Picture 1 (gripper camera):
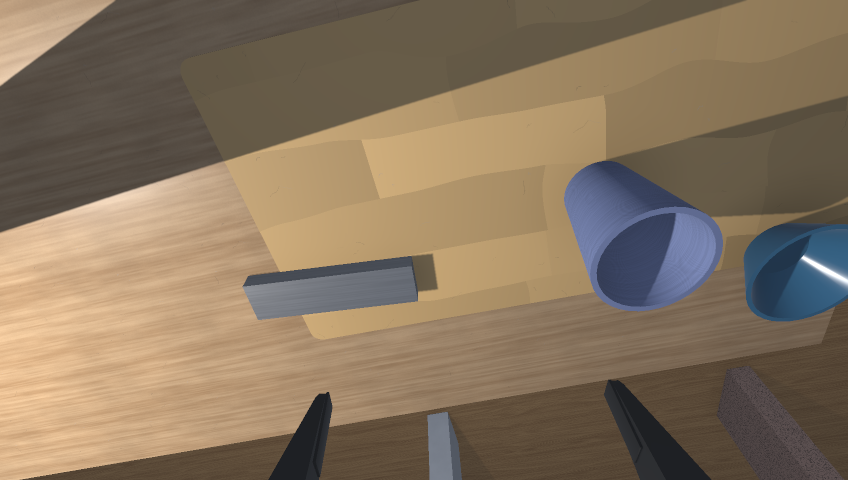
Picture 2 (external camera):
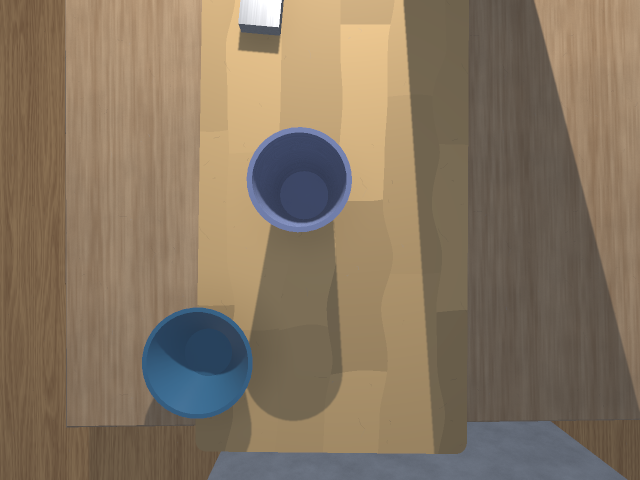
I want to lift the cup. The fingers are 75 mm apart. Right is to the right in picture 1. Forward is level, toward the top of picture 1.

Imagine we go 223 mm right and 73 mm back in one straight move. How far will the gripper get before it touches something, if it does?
All the way
